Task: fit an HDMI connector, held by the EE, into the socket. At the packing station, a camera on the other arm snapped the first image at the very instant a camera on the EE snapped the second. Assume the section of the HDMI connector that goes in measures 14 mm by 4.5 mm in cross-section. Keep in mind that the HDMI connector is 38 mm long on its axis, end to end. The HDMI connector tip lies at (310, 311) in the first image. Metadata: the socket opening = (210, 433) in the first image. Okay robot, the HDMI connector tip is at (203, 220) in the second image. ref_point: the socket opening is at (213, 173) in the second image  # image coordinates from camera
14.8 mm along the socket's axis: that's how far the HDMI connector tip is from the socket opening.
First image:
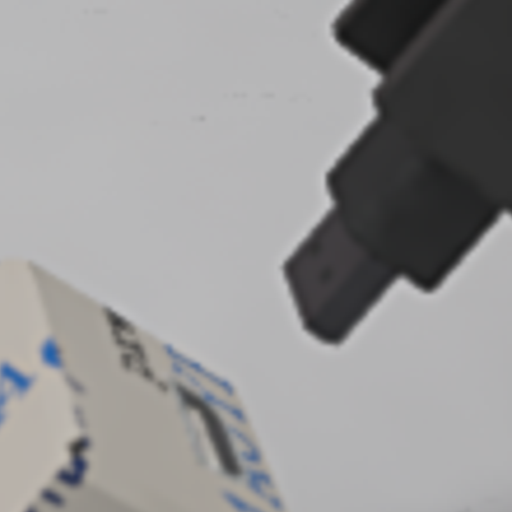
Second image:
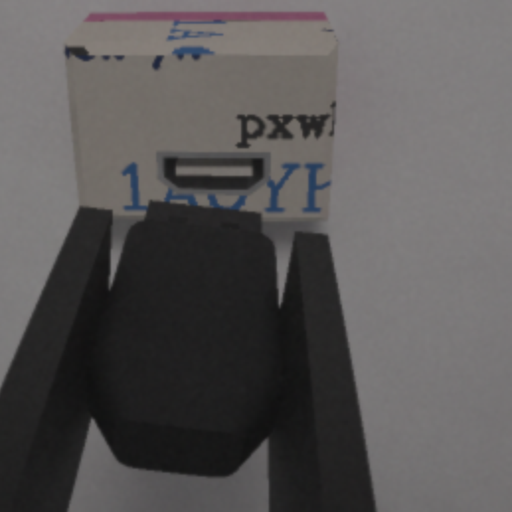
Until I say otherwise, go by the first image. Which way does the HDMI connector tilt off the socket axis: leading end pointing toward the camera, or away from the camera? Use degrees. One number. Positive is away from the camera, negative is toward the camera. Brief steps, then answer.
If it were straight, the HDMI connector would be seen about 77° from end-on
It's seen about 77° from end-on
Its back end leans 77 - 77 = 0°
Final answer: 0
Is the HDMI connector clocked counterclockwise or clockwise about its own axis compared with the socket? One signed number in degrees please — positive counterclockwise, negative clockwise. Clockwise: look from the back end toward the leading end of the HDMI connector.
-7
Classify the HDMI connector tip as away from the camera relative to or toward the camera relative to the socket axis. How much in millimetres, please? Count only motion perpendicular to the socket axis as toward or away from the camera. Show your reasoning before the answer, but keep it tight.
The first image: leading end at (310, 311), socket at (210, 433)
The second image: leading end at (203, 220), socket at (213, 173)
Let g be the gap along the axis, d the offset away from the first image's camera, and s the offset to the right in the first image
s ≈ -0.4 mm
In the first image it looks 14.0 mm out along the axis: 0.96 g + 0.29 d = 14.0
In the second image it looks -0.6 mm across the axis (right is positive): 0.93 d - 0.38 s = -0.6
Solving: g = 14.8 mm, d = -0.8 mm
Final answer: toward, 0.8 mm
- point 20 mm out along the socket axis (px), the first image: (351, 269)
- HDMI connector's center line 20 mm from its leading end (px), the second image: (192, 319)
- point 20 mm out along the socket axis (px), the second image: (205, 247)
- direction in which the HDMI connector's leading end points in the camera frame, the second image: [0.05, -0.35, 0.93]
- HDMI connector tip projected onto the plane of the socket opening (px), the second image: (209, 169)
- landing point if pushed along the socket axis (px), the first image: (205, 432)
